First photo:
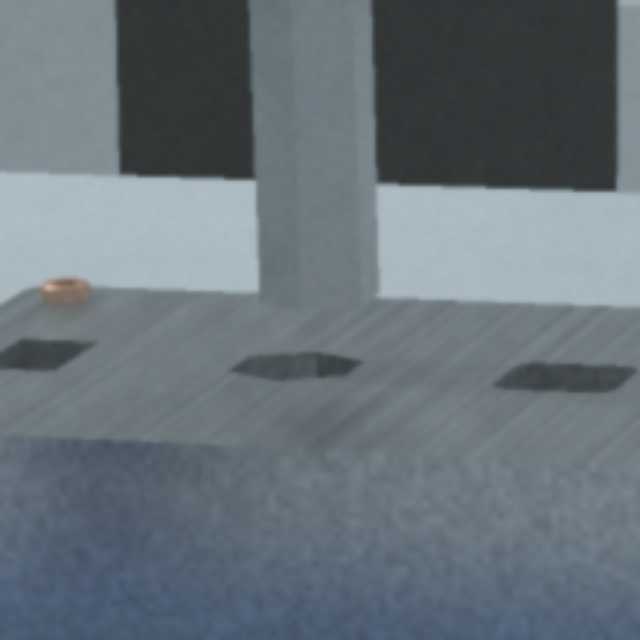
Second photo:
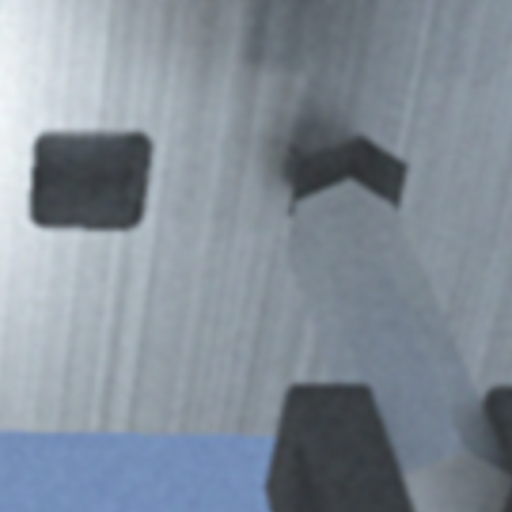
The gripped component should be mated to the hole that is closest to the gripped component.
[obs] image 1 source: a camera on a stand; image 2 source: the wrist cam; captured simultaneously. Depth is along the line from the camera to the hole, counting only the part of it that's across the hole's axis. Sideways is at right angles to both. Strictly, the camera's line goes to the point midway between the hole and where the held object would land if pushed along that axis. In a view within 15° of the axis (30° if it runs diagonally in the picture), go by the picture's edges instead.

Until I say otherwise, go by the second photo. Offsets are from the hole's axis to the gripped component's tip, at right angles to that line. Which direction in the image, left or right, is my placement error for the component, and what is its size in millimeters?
Left, 2.2 mm
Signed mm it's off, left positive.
2.2 mm
